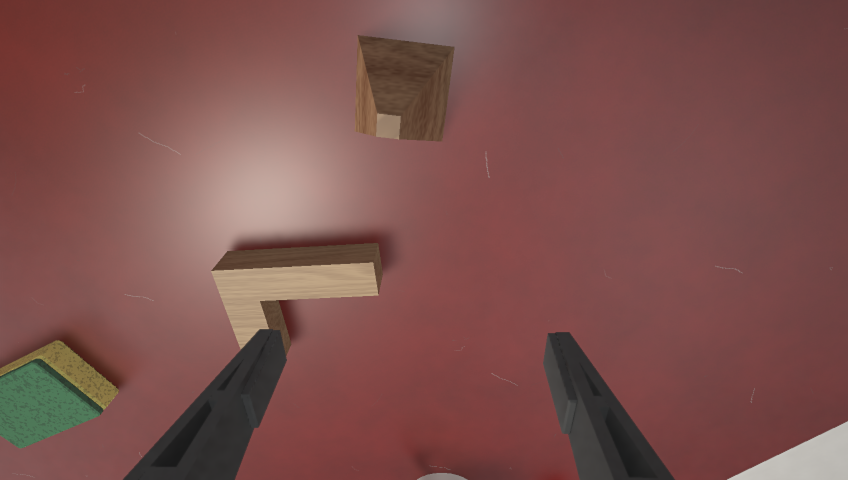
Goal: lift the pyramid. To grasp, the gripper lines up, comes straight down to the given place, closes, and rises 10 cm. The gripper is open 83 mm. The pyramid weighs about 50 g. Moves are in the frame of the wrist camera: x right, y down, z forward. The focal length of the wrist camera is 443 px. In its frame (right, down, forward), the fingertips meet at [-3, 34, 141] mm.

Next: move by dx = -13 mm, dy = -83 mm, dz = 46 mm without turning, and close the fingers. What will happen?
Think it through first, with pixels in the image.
Open fingertips: [287, 123] and [483, 122]
Their height above the table: 73 mm
Way in: clear.
The fingers overlap it by 3 mm from their tips.
Width at the pads: 11 mm
Once gripped, the pads press on it about 15° from head-on.
Weight: about 50 g
Center of mass: [398, 99], 0 mm horizontally from the middle of where it's gripped
The pads can hold that.
Answer: It's held firmly, and lifts cleanly.

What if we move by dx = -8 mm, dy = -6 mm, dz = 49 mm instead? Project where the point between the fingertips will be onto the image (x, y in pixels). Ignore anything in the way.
[397, 303]

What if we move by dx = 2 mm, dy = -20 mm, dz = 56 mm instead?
[420, 272]

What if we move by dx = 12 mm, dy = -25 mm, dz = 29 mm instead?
[445, 262]

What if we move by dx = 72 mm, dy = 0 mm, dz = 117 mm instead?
[540, 298]
